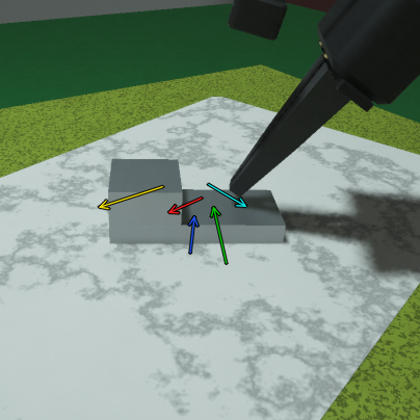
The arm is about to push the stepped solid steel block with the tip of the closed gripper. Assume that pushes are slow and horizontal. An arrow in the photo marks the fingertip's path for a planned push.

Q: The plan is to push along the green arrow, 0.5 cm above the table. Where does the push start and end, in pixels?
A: From (226, 263) to (213, 207)

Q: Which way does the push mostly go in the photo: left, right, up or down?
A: up

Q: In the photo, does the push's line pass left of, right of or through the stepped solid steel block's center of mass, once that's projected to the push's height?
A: Right of it

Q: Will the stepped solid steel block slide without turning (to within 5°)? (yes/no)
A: no
